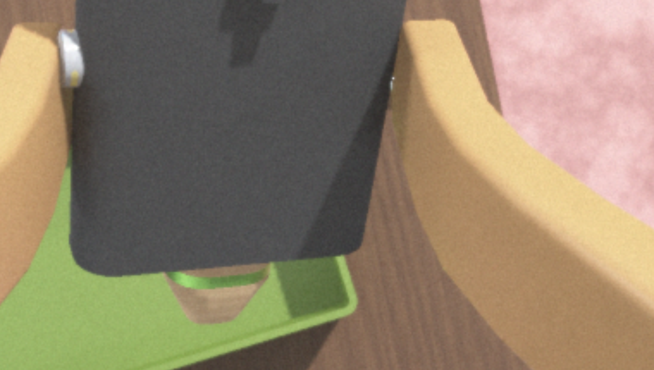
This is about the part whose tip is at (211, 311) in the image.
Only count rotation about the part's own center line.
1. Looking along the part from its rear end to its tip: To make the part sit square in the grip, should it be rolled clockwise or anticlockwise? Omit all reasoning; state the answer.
clockwise
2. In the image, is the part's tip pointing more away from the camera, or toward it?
away
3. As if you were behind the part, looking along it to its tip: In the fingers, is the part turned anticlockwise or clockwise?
anticlockwise
